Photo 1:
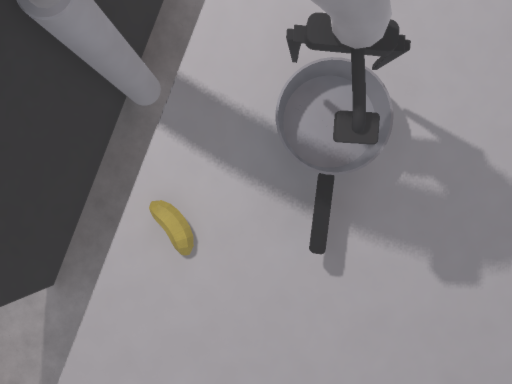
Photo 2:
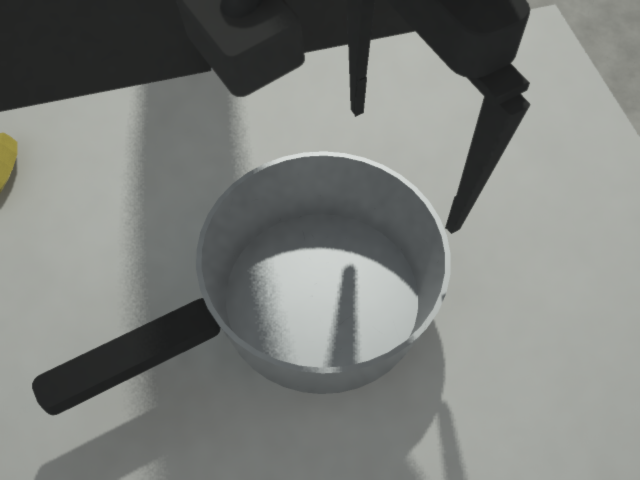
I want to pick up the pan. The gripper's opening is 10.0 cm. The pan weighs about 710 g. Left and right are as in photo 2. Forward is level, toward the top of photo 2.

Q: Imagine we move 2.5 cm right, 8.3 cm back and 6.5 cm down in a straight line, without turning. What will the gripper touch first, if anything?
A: Nothing
